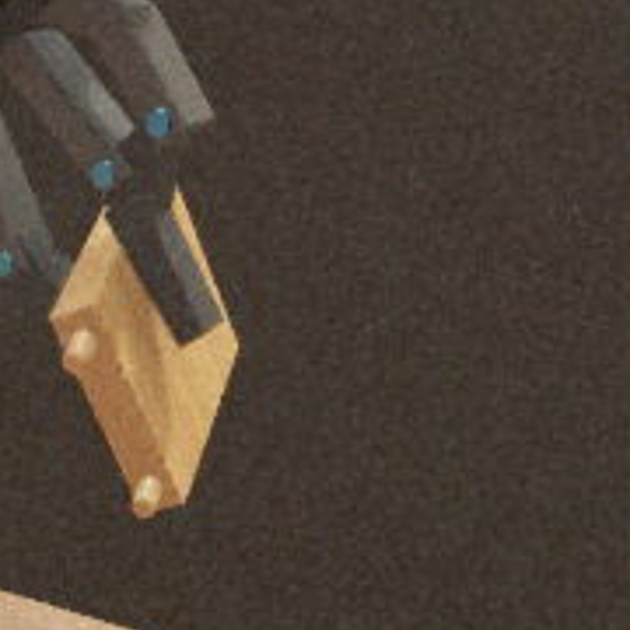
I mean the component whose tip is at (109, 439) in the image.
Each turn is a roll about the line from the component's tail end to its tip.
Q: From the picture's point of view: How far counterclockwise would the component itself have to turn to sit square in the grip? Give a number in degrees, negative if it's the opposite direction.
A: 19
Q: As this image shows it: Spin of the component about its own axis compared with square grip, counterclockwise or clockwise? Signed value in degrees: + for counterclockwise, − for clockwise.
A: -19
